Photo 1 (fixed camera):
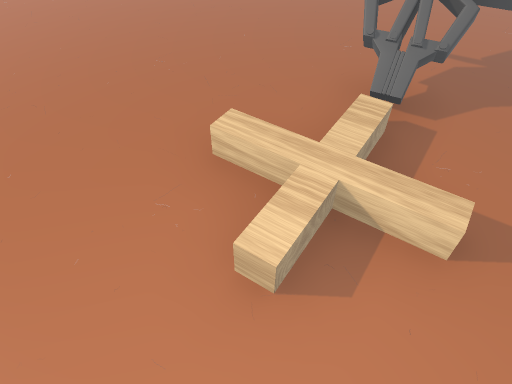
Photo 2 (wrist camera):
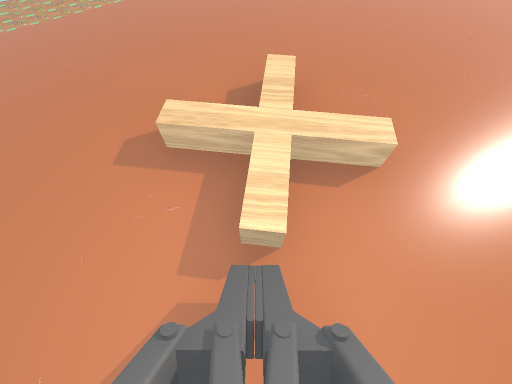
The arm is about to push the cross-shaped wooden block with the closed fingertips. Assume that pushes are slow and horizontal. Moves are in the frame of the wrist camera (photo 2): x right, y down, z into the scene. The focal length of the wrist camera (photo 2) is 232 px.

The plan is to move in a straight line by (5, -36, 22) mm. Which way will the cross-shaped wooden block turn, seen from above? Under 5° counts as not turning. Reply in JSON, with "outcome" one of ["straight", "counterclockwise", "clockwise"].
{"outcome": "straight"}

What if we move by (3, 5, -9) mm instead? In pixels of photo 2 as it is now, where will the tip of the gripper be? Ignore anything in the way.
(262, 303)

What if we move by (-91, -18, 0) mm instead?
(42, 239)
